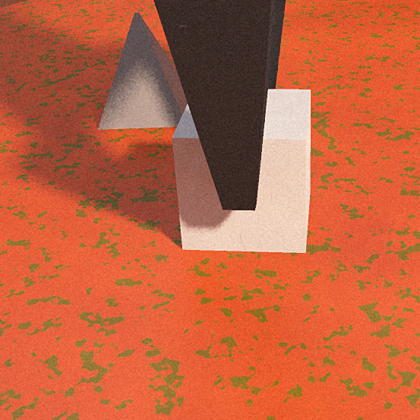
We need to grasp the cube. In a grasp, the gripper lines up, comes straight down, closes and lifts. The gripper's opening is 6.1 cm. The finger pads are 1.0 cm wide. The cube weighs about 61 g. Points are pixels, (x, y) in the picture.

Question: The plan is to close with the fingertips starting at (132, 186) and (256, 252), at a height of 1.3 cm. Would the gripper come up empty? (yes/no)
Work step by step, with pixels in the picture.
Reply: Way in: clear.
The fingers overlap it by 2.8 cm from their tips.
They meet a corner or a slope.
That's too steep for friction to hold.
Answer: yes
